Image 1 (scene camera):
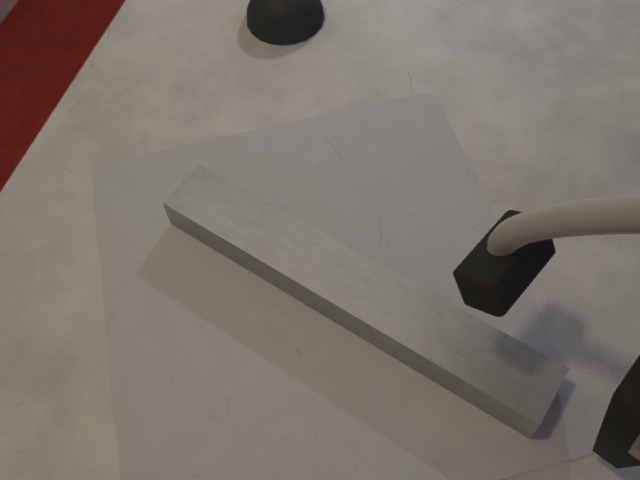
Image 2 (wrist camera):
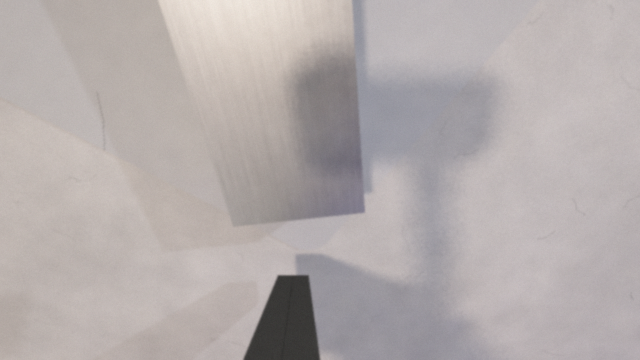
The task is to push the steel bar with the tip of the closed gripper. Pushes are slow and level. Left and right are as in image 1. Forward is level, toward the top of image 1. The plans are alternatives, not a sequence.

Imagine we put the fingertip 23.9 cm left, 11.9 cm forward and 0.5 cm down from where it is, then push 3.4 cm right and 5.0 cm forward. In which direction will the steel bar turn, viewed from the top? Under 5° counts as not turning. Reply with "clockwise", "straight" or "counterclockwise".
clockwise

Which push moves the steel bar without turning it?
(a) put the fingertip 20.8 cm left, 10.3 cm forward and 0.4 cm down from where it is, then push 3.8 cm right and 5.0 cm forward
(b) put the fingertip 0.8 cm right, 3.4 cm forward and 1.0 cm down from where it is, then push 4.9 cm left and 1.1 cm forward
(b)

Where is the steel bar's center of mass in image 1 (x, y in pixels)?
(348, 288)
